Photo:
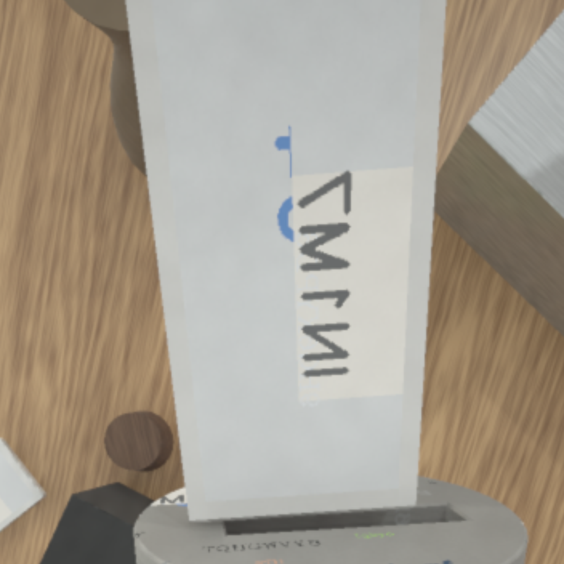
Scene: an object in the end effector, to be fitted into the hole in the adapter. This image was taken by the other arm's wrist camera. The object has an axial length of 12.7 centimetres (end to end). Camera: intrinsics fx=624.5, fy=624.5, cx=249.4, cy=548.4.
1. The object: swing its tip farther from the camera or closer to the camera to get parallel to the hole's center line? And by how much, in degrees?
6 deg closer

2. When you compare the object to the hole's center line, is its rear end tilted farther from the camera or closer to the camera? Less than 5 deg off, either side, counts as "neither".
Closer

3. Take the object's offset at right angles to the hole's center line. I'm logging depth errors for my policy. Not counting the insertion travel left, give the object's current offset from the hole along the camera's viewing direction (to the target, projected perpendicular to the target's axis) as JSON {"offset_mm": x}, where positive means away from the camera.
{"offset_mm": -2.6}

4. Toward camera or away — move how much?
2.6 mm away from the camera.

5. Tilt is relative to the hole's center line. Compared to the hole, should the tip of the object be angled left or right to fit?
Left.

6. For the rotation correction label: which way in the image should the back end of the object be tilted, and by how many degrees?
Right, 2°

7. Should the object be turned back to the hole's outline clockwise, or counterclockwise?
counterclockwise

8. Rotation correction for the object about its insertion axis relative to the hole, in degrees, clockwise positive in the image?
-6

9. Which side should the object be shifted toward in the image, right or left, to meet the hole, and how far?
Right, 8.9 mm

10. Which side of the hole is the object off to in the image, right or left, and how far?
Left, 8.9 mm

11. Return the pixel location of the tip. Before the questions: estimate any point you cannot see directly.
(300, 510)

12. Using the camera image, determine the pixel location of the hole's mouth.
(343, 517)

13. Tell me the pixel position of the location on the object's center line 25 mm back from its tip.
(296, 389)

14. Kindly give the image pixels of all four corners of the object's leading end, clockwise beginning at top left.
(197, 512), (402, 498), (408, 508), (195, 522)

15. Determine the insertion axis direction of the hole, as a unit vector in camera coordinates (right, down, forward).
[0.03, 0.93, 0.37]

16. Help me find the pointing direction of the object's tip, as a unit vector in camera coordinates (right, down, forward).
[0.07, 0.89, 0.46]

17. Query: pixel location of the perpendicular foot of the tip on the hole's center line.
(343, 507)

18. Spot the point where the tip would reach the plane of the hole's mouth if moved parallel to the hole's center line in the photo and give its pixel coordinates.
(300, 521)

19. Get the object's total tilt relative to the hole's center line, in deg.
6
